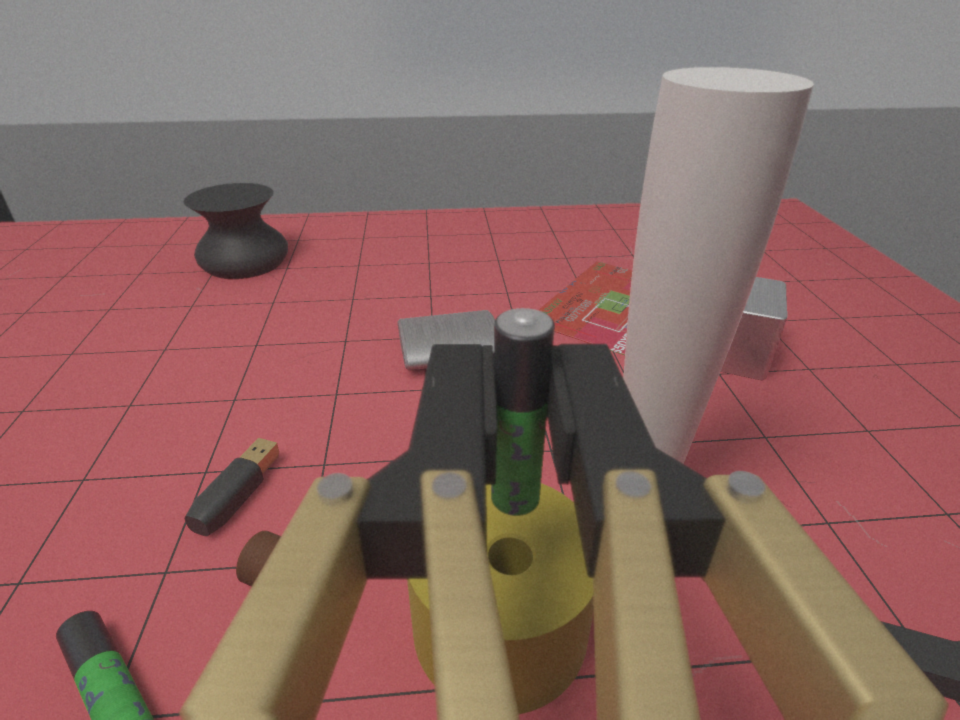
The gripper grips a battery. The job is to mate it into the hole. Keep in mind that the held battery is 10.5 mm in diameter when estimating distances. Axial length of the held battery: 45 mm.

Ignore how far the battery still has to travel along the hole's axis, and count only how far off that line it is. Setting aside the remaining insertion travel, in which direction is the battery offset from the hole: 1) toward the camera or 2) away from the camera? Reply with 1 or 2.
1
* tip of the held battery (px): (515, 498)
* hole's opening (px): (510, 553)
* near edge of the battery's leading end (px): (514, 516)
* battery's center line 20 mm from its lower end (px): (519, 427)
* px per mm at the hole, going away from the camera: 3.4
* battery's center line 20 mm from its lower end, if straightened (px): (519, 427)
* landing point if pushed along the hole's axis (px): (511, 570)
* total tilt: 0°
